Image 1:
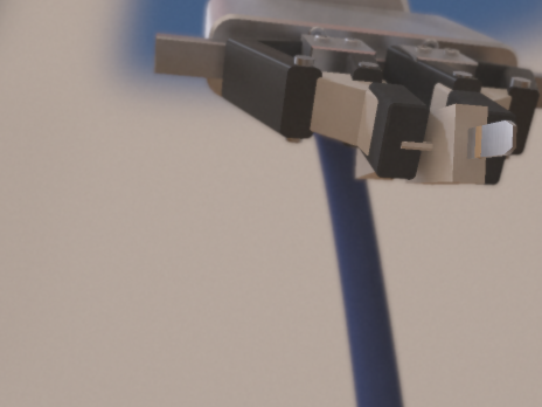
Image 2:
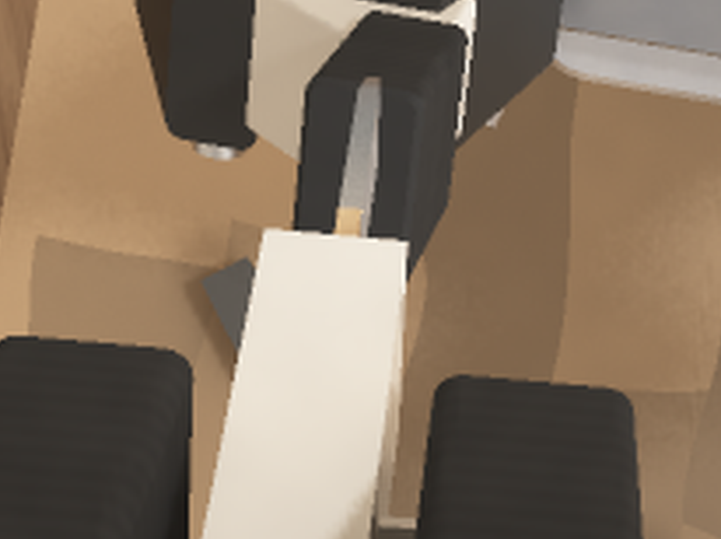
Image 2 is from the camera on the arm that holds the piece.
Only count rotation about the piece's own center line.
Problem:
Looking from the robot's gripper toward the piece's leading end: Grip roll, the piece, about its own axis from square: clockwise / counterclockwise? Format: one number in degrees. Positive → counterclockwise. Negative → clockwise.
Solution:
0
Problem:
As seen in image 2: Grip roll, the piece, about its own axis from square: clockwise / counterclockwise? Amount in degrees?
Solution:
0°
